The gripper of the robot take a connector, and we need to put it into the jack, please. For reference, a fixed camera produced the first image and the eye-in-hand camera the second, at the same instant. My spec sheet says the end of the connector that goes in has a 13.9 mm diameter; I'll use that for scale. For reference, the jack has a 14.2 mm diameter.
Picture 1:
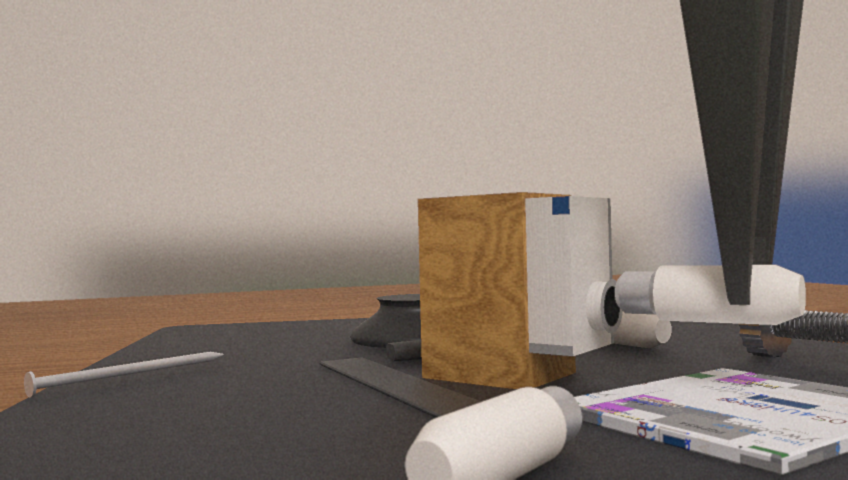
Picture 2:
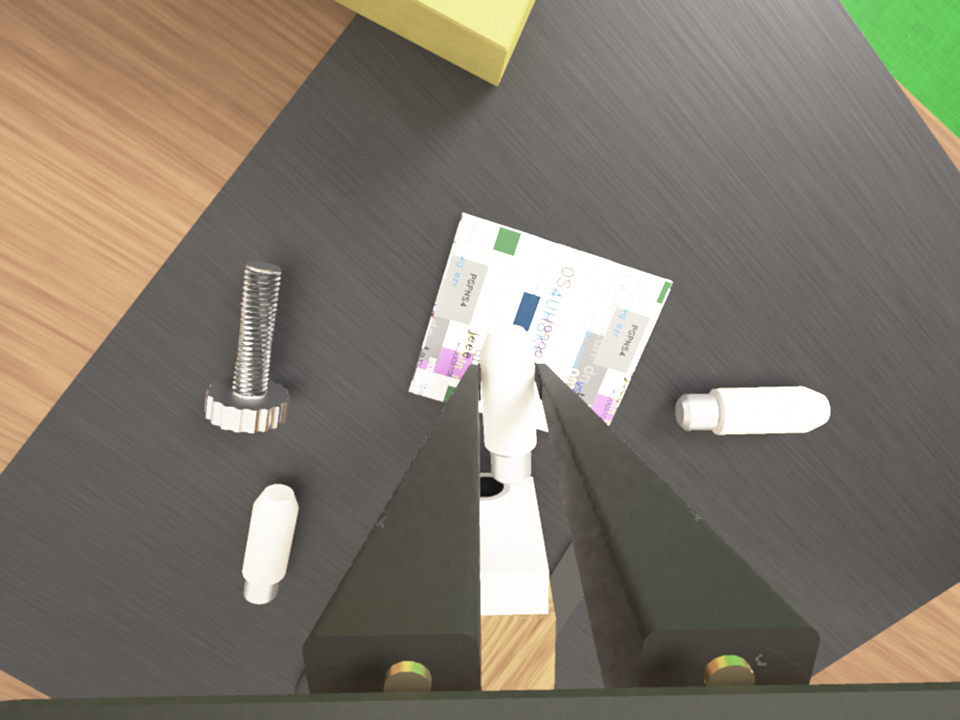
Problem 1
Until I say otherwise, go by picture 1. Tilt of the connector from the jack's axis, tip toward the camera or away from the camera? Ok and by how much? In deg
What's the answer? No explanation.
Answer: 1° toward

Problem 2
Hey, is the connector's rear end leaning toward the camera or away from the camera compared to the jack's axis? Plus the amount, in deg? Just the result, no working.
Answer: 1° away
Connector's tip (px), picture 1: (620, 292)
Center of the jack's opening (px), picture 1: (612, 306)
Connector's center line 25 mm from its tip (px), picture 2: (509, 413)
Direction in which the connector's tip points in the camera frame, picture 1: [-0.81, 0.02, 0.59]
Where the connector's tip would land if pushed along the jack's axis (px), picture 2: (511, 494)
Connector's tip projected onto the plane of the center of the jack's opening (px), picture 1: (600, 291)

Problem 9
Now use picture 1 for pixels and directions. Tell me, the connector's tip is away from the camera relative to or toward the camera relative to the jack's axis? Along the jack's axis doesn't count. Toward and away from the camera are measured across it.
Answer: Toward

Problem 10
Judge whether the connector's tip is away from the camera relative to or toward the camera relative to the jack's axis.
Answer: Toward
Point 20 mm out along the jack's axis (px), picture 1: (669, 308)
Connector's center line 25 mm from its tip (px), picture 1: (697, 293)
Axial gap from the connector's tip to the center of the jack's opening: 7.3 mm
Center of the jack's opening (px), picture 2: (484, 486)
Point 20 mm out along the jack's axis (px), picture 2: (483, 438)
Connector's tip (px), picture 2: (511, 477)
